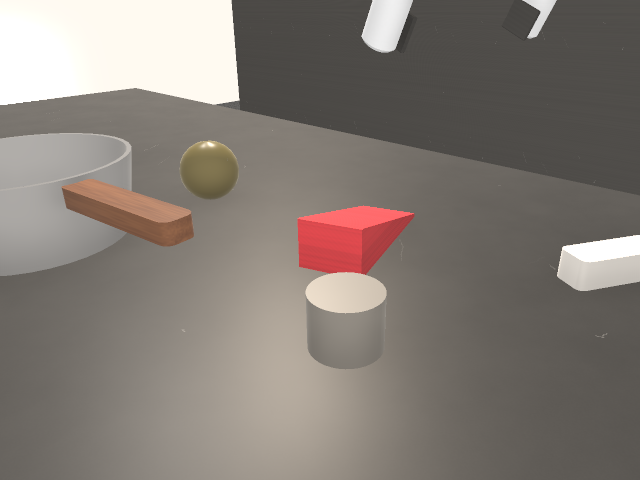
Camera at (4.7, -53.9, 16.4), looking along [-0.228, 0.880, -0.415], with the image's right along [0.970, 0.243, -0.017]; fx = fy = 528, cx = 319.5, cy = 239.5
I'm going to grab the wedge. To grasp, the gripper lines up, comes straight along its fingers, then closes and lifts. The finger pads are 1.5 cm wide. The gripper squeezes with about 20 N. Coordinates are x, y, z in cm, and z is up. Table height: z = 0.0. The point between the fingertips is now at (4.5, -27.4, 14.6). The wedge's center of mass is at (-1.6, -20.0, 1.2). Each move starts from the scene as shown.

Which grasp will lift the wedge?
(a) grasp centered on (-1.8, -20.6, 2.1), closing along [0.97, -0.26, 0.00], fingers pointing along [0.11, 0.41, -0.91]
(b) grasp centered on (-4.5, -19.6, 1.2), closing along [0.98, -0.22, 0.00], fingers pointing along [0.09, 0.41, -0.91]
(a)

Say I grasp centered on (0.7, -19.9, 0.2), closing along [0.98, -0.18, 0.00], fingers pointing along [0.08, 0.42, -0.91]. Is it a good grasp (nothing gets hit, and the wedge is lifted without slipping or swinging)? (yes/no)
no

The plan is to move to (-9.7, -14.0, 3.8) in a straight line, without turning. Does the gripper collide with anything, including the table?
No

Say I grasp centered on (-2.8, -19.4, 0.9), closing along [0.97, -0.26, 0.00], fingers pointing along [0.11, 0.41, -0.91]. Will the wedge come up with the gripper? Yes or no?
Yes

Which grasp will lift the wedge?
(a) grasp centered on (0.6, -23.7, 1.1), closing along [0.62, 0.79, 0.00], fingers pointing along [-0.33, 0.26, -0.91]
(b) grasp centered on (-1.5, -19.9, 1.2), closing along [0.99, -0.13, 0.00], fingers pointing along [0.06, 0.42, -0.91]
(b)

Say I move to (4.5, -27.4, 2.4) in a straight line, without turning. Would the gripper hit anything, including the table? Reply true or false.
true

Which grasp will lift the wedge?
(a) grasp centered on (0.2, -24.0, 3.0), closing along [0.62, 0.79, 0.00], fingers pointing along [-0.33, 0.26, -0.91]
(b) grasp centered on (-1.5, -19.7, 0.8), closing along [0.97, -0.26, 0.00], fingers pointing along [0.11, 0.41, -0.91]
(b)

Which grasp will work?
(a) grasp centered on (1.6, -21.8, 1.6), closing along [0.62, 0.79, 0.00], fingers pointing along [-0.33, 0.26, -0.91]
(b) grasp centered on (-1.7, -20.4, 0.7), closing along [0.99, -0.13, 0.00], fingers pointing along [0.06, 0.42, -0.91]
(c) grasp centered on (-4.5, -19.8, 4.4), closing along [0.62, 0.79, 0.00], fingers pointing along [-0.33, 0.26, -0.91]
(b)

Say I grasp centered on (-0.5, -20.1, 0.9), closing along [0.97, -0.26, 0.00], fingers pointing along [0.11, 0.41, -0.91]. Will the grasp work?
Yes.
